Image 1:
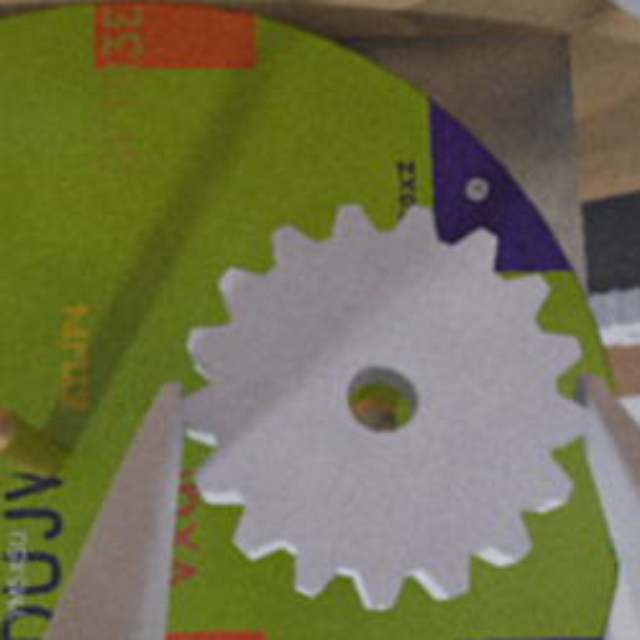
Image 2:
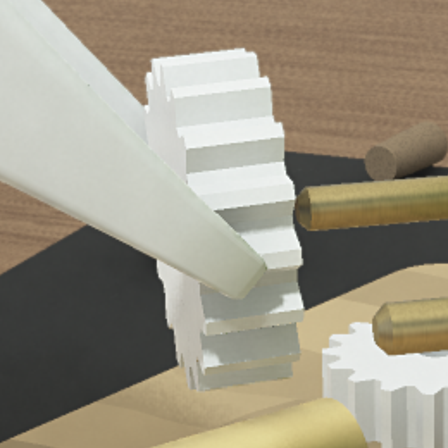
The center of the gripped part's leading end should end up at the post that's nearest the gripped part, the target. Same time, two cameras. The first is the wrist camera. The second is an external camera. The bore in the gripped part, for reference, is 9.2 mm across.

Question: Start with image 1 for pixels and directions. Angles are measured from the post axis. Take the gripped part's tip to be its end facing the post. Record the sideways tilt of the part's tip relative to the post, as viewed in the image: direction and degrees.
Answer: Right, 2°
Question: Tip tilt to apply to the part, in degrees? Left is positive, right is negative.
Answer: +2°
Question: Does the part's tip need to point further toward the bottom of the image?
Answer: No
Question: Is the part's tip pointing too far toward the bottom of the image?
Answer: Yes
